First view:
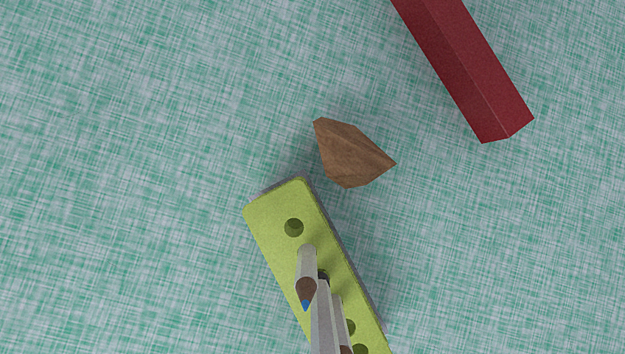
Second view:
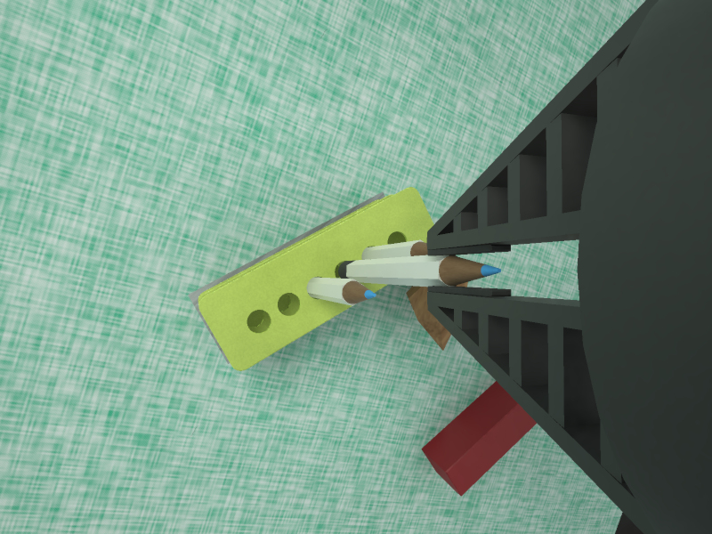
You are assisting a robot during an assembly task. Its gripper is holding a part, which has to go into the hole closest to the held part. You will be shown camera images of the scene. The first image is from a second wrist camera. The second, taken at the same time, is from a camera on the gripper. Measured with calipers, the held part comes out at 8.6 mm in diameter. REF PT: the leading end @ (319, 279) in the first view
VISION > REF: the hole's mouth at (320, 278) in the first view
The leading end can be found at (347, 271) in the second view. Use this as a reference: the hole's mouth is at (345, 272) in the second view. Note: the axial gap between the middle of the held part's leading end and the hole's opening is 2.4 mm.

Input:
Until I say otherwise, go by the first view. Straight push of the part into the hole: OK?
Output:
Yes. It's lined up and straight, so guide it straight in.
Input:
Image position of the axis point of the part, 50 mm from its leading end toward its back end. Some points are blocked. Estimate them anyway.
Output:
(323, 330)
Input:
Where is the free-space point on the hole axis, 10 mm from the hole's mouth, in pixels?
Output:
(320, 285)
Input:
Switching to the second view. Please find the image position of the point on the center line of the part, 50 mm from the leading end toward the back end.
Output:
(396, 271)
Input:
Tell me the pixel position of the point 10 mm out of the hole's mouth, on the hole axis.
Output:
(353, 272)
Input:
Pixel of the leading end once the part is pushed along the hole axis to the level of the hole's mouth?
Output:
(345, 271)
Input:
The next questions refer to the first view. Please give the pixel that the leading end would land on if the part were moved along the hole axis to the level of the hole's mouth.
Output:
(319, 278)
